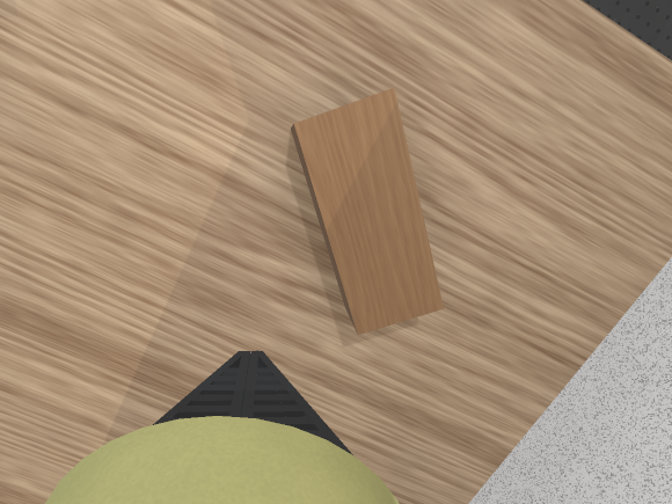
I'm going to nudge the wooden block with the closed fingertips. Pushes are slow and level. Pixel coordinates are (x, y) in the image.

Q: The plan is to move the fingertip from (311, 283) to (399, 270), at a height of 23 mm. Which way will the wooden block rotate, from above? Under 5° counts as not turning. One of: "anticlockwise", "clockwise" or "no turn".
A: anticlockwise
